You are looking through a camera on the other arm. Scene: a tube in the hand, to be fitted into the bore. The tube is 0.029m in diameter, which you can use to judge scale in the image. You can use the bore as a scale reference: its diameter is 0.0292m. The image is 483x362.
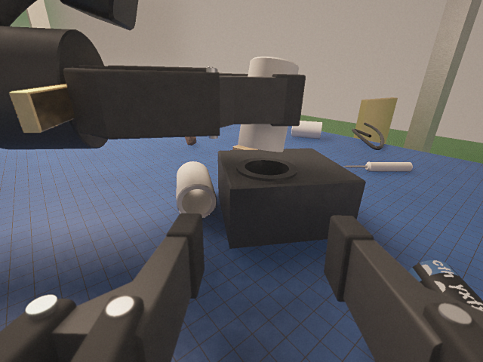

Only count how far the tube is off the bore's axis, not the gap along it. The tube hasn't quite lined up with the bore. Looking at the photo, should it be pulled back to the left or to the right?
It should be pulled back to the right.
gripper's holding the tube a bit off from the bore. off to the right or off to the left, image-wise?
to the left
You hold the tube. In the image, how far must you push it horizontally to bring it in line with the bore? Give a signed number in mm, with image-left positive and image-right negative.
-4.9 mm
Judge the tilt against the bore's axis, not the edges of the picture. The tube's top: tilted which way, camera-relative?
Away from the camera.
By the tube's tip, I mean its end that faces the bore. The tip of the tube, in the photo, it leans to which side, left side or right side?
left
